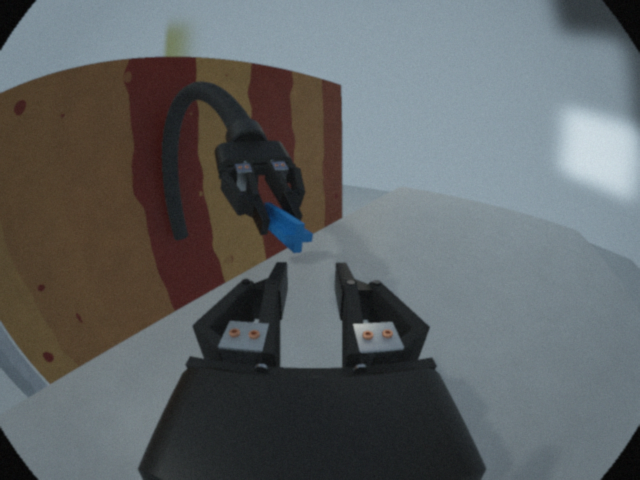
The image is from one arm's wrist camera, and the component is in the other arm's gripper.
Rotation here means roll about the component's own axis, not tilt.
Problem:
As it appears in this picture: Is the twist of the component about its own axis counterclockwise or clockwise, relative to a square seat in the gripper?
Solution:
clockwise
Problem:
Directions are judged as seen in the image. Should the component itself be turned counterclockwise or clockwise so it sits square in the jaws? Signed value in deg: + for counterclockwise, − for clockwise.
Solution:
7
